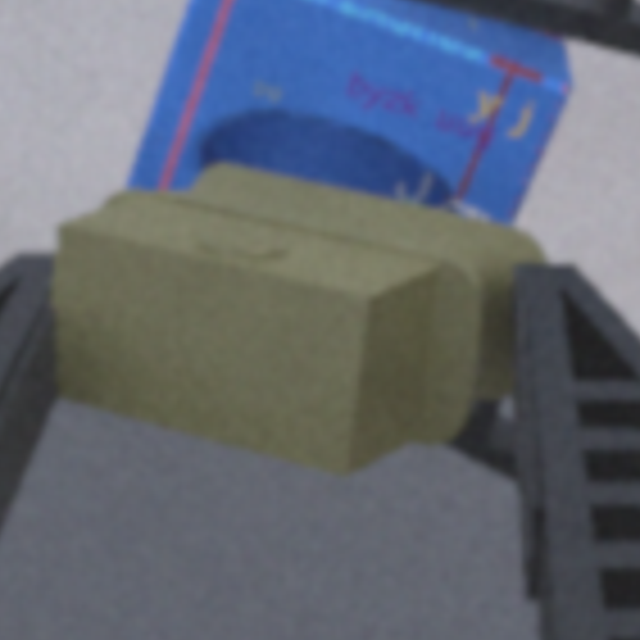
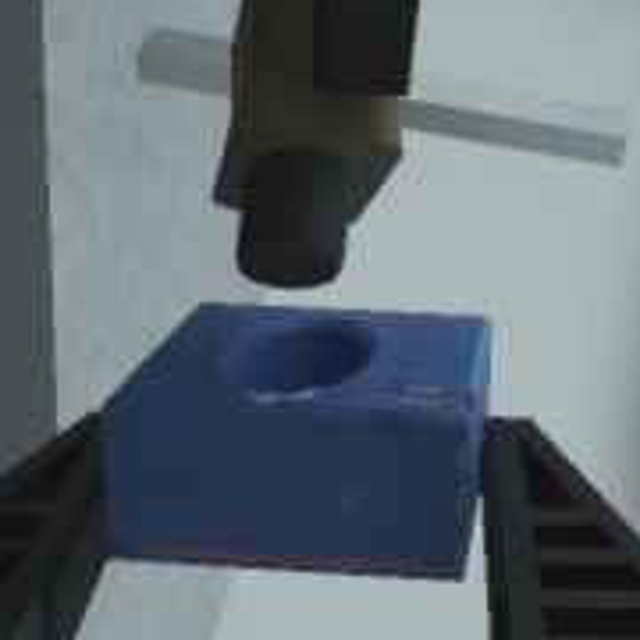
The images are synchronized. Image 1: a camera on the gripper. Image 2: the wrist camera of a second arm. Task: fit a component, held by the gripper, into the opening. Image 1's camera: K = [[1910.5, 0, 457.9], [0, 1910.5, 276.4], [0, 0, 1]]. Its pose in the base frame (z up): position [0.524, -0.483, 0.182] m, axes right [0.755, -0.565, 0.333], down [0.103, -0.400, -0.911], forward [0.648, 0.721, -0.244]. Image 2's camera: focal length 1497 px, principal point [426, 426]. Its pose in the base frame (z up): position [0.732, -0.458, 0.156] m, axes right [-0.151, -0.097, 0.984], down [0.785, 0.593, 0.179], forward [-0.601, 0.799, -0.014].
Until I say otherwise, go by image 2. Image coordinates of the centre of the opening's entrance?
[300, 350]
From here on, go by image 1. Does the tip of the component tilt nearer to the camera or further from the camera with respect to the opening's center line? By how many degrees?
Further, 9°
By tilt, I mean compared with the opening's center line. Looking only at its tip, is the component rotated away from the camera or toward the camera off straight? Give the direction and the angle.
Away from the camera, 9°
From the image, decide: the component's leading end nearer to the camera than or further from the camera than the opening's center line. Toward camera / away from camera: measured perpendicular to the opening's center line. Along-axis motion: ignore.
Further
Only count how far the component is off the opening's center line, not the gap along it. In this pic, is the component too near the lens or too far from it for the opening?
Too far
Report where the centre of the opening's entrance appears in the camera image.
[329, 196]
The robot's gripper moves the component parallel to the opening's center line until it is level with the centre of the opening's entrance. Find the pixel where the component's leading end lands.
[401, 220]
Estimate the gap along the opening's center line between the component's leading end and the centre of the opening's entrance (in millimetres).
10.3 mm
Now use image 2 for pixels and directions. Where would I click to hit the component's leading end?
[288, 269]
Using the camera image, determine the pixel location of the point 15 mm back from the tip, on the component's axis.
[306, 118]
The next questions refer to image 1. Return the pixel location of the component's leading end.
[398, 261]
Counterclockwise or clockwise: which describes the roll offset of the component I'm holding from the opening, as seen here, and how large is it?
Counterclockwise, 15°.
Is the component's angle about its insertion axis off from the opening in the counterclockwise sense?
Yes.
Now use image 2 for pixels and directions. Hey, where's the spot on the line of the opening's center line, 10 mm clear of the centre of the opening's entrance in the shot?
[299, 255]
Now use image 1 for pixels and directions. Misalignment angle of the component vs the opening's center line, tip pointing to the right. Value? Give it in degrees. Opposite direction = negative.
23
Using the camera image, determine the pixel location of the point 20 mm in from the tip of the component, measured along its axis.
[302, 303]
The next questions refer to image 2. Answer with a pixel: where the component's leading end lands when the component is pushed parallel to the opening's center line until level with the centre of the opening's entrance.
[288, 371]
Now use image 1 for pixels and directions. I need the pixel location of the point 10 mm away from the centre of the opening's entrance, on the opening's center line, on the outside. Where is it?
[322, 235]
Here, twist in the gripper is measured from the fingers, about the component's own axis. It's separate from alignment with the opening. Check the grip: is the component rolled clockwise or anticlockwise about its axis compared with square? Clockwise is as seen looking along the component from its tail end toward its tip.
Clockwise
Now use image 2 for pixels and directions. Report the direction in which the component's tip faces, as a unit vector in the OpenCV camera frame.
[-0.11, 0.99, -0.10]
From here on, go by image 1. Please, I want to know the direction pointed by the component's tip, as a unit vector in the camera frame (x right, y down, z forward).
[0.37, -0.18, 0.91]
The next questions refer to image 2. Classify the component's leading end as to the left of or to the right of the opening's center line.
Left
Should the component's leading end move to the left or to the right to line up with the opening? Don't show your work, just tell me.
Right
